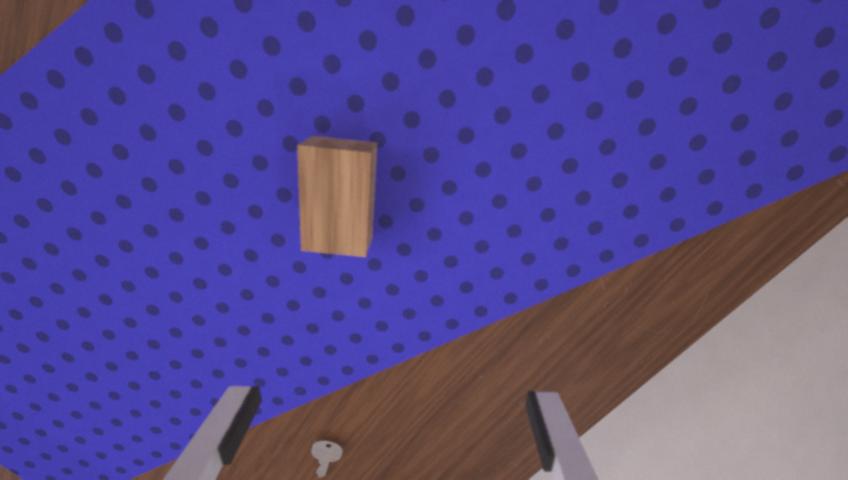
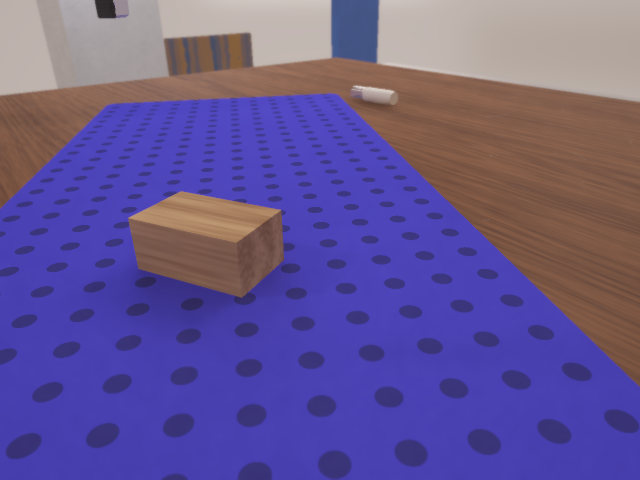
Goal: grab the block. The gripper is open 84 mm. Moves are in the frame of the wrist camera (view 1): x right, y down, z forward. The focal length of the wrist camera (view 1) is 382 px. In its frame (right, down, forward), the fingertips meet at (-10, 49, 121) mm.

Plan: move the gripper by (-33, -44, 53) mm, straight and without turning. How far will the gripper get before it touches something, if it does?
All the way

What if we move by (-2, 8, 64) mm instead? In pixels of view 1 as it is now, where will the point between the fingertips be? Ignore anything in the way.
(399, 358)

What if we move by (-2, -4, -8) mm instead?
(384, 392)

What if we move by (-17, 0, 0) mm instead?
(339, 395)
